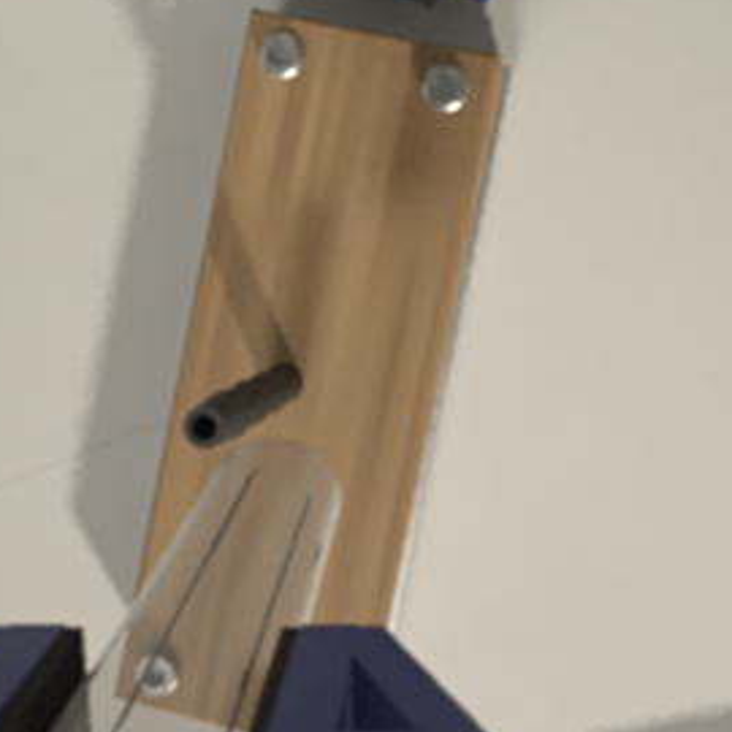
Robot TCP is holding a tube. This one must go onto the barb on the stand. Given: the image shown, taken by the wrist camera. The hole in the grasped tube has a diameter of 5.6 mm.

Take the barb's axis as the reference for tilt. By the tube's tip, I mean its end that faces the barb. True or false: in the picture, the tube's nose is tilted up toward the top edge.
True
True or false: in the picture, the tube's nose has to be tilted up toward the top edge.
False
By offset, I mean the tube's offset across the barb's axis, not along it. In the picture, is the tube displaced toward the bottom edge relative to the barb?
Yes
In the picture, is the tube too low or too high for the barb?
It's too low in the picture.
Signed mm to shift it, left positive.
10.0 mm
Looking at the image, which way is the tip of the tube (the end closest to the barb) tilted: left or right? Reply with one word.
left
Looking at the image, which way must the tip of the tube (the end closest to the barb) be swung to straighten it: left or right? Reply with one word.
right
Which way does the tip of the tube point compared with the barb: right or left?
Left
